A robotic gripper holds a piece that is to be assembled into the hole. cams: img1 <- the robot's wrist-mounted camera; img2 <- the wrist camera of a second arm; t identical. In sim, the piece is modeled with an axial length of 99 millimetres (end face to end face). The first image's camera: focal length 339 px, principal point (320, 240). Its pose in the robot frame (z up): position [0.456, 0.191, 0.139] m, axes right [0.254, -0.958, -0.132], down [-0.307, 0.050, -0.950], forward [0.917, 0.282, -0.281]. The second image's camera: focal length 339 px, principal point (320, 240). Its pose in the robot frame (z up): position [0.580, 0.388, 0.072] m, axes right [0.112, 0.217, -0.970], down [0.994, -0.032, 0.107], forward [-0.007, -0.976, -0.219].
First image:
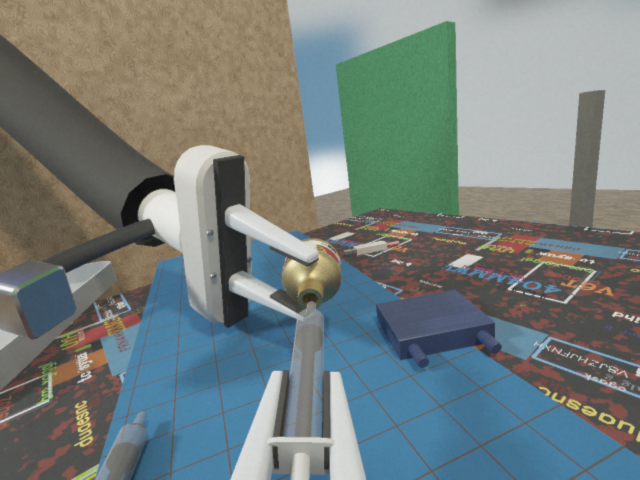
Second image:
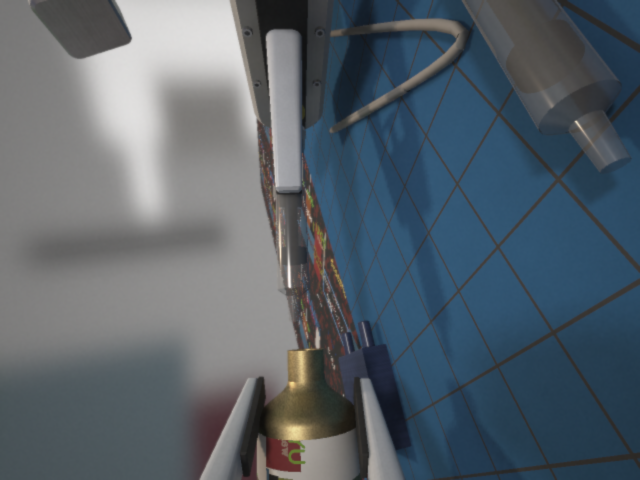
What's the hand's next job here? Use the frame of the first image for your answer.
Move the piece 4.0 mm farther from the camera. Then push it straight in.
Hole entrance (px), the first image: (310, 299)
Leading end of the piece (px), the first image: (311, 305)
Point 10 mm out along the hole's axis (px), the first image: (309, 309)
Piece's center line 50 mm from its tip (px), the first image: (306, 375)
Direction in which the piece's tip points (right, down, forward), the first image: [0.02, -0.39, 0.92]
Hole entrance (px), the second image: (305, 349)
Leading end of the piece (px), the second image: (294, 321)
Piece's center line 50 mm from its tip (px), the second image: (291, 206)
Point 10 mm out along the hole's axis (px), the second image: (304, 323)
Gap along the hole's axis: 11.3 mm
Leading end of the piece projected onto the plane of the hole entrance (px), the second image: (295, 350)
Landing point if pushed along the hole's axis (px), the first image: (312, 293)
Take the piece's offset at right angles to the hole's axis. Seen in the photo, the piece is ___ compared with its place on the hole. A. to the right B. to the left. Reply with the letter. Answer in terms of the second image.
B
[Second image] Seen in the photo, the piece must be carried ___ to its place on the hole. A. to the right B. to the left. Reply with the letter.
A
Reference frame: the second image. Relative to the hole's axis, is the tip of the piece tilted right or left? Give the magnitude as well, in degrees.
0 degrees
